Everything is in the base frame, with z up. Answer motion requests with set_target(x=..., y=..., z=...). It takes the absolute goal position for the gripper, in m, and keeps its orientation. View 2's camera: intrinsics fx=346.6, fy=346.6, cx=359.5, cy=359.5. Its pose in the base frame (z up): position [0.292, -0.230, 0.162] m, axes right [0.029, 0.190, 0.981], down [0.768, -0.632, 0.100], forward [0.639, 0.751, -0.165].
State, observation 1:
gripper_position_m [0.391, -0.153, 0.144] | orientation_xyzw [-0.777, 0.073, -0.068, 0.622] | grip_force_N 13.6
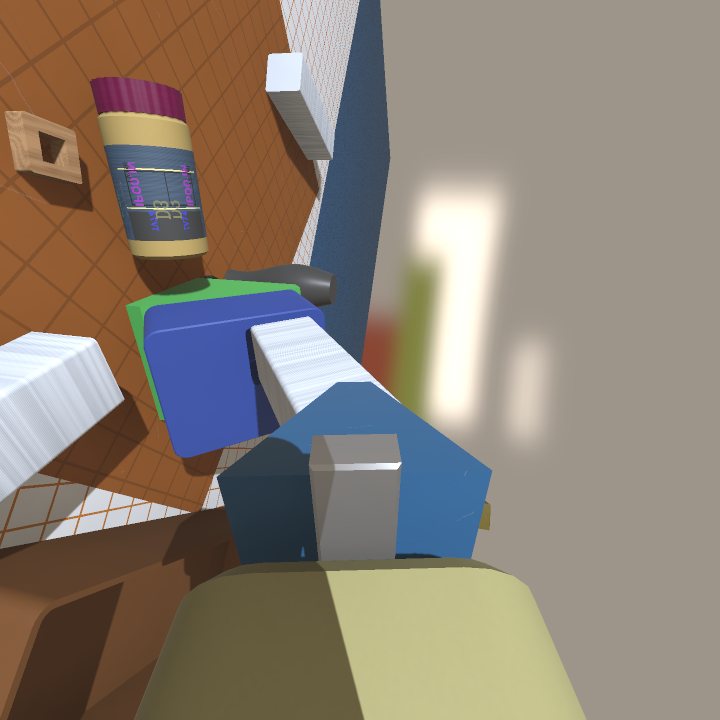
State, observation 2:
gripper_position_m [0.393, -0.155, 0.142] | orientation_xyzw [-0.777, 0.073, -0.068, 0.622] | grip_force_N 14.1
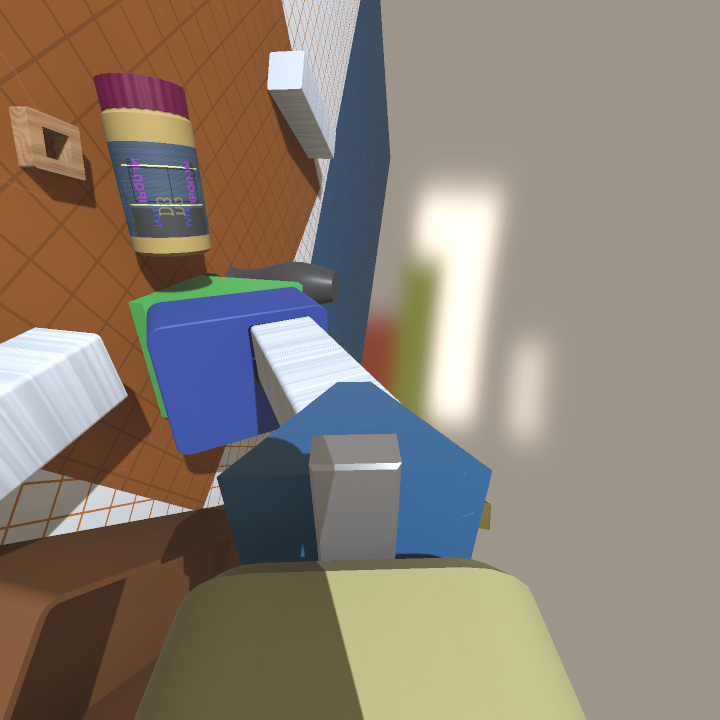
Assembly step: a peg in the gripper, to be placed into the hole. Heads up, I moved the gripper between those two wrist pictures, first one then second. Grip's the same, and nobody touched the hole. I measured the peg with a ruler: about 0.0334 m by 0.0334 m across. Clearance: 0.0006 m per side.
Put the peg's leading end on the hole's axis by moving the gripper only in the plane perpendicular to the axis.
set_target(x=0.394, y=-0.156, z=0.141)
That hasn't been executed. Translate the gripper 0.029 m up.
set_target(x=0.393, y=-0.155, z=0.171)
